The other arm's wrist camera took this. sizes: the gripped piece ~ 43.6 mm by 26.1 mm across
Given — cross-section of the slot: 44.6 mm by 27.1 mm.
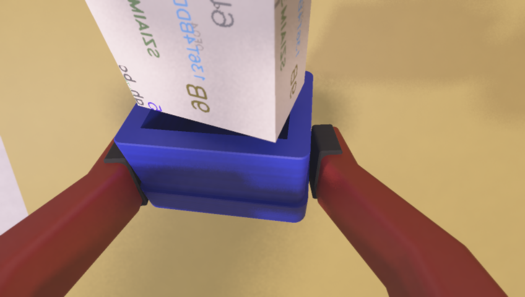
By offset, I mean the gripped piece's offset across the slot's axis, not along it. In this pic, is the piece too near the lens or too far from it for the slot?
Too near

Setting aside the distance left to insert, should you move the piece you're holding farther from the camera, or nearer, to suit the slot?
Farther

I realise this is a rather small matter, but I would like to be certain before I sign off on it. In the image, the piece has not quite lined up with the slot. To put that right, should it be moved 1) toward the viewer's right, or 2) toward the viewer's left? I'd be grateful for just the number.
2

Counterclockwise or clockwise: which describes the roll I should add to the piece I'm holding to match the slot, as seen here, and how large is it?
Counterclockwise, 14°.
